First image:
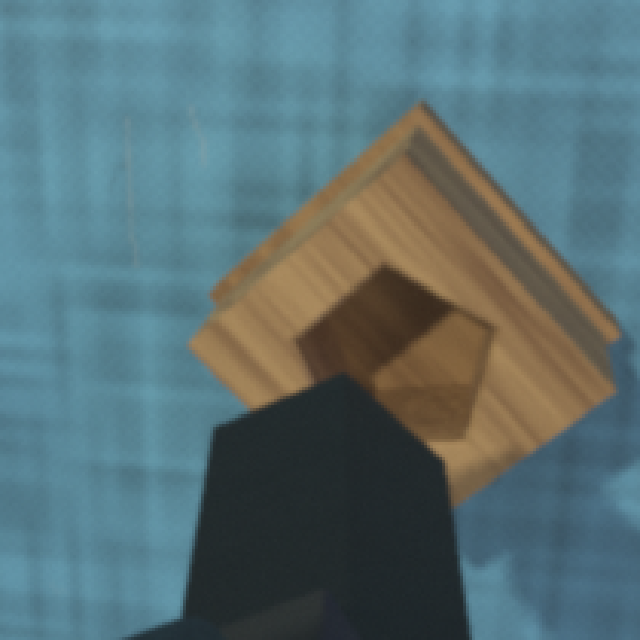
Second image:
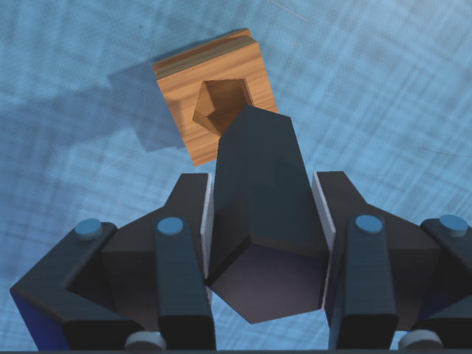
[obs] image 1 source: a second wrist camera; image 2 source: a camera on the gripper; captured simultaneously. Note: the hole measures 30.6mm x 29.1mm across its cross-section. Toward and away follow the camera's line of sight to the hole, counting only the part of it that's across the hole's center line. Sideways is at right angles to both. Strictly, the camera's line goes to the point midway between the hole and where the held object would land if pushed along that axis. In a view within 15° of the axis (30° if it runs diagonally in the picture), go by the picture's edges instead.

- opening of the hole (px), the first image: (396, 368)
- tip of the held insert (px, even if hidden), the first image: (323, 469)
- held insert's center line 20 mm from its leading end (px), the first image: (322, 583)
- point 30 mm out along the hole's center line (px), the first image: (374, 455)
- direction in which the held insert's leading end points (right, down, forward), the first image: [0.02, -0.47, 0.88]
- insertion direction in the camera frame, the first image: [0.17, -0.34, 0.92]
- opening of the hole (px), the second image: (224, 108)
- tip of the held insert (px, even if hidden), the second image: (257, 137)
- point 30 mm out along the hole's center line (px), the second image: (234, 130)
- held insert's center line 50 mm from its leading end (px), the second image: (265, 225)
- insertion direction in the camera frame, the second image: [-0.17, -0.45, 0.88]
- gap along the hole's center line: 43.7 mm
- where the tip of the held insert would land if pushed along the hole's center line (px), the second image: (237, 103)
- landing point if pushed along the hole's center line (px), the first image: (367, 337)
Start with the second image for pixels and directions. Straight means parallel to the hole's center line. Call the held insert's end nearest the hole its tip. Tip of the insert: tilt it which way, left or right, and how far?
11.0° to the left
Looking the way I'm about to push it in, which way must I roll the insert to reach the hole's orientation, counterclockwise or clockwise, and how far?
Counterclockwise, 17.1°.
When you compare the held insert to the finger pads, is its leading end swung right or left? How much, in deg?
0.0°
